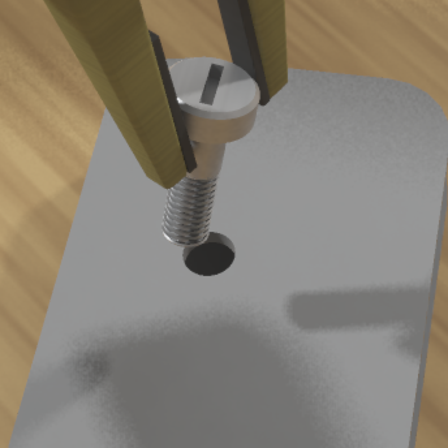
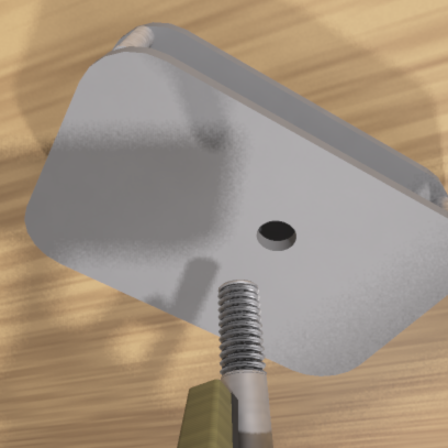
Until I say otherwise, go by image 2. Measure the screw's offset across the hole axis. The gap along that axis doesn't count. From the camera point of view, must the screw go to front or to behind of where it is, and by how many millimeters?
To behind, 4.6 mm

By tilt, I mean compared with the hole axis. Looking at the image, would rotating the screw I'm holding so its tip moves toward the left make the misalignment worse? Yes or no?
Yes

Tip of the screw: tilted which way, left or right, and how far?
8.3° to the left

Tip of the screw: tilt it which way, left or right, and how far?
8.3° to the right

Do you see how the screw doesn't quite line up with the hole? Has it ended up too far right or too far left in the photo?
It's ended up too far left.

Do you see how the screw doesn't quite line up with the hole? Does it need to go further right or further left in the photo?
It needs to go further right.

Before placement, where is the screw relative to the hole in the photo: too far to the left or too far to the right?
It's too far to the left.

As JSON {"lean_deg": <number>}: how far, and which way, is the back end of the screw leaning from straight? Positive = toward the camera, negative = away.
{"lean_deg": -16.9}

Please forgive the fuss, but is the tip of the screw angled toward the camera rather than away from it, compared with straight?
Yes
